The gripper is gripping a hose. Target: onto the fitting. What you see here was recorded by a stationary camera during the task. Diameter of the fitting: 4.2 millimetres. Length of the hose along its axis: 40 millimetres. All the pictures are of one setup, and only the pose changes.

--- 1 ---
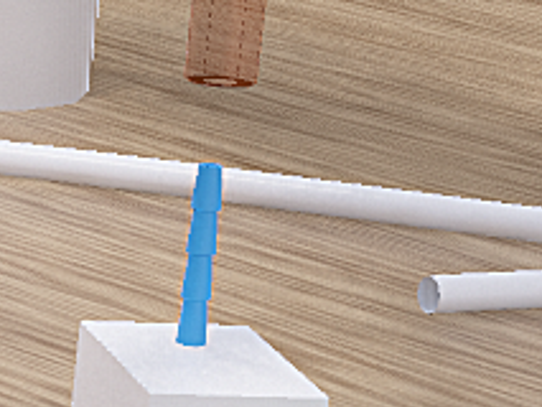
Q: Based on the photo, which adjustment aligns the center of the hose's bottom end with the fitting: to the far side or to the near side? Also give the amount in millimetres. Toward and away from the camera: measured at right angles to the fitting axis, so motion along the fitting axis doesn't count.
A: 0 mm
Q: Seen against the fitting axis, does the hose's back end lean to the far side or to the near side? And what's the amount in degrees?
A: 0°
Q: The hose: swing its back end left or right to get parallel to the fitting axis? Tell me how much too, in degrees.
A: 0°
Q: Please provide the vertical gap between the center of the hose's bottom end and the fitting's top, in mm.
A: 11

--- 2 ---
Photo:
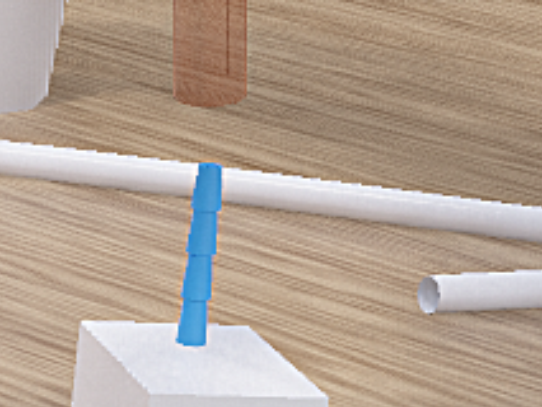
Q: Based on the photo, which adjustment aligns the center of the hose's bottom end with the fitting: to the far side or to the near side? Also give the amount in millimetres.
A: 1 mm to the near side
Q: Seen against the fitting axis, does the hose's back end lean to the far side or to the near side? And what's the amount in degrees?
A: 9° to the near side
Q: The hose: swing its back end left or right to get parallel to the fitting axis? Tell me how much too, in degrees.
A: 6° right
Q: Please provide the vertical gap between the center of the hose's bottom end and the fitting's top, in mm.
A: 9

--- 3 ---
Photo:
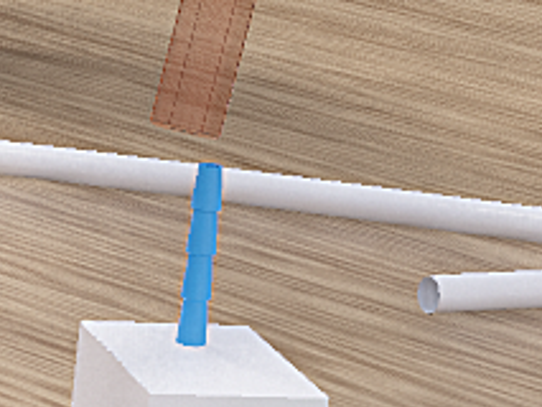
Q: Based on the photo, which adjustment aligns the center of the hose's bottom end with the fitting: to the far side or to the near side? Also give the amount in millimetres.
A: 2 mm to the near side
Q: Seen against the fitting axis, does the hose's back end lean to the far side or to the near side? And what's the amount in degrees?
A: 14° to the far side
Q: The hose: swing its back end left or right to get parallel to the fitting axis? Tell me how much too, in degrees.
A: 8° left
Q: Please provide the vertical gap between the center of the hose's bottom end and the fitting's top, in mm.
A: 4

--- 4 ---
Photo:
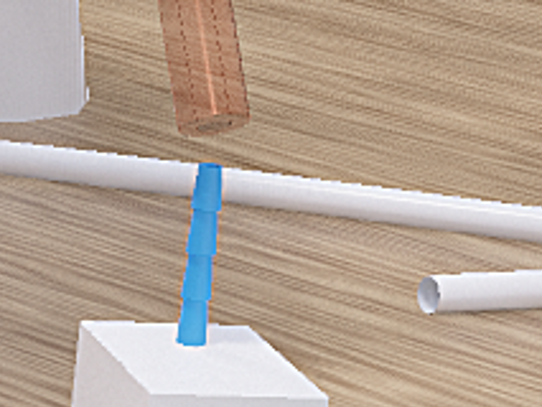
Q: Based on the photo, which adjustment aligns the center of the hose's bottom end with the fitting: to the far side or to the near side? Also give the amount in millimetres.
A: 0 mm
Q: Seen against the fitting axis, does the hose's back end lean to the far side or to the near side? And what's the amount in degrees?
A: 25° to the far side
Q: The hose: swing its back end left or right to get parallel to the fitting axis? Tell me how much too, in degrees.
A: 15° right
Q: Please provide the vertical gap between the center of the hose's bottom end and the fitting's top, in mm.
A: 5

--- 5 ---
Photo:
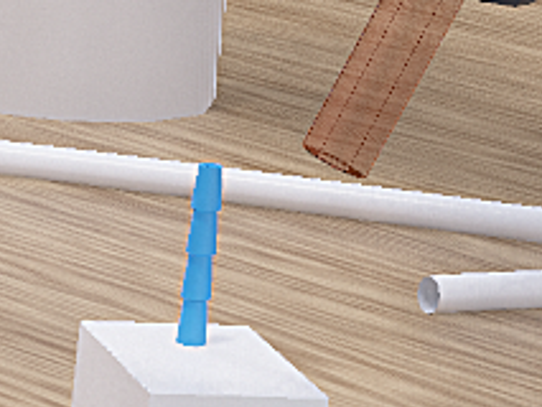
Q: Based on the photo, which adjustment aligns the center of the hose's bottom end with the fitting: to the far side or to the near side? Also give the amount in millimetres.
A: 1 mm to the far side
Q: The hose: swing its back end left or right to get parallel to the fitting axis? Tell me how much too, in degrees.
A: 22° left
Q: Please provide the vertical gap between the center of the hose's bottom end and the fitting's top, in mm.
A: 2

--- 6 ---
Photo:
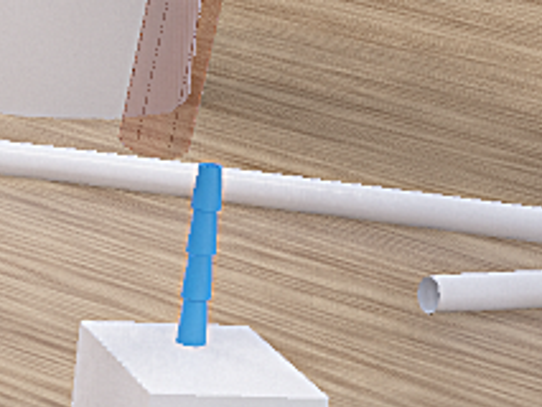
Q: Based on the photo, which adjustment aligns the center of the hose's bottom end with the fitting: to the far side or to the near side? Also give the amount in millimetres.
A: 5 mm to the near side
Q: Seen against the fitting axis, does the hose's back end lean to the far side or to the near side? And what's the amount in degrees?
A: 12° to the near side
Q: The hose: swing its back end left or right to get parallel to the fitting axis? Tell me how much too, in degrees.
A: 6° left
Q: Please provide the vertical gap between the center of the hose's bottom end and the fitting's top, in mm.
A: 1

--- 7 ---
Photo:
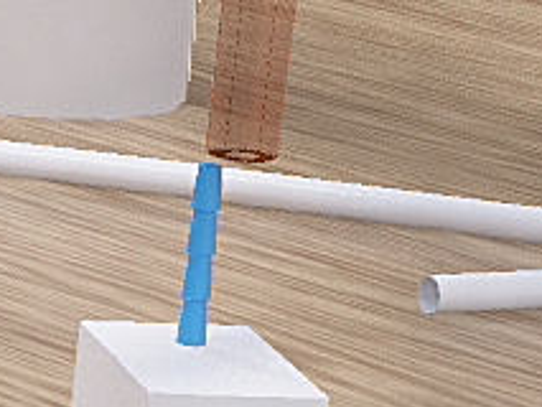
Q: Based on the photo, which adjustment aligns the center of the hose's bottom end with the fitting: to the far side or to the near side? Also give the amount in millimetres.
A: 1 mm to the far side
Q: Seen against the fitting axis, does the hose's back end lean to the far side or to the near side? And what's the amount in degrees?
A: 0°
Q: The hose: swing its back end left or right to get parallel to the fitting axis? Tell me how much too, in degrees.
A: 0°
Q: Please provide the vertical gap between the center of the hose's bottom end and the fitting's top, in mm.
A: 2

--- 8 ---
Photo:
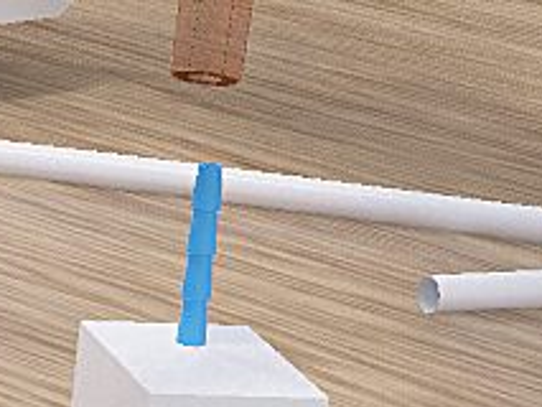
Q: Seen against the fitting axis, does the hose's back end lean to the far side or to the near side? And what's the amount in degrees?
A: 1° to the near side
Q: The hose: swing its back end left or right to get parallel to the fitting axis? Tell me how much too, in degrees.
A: 2° left
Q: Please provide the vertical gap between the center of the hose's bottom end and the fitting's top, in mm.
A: 12
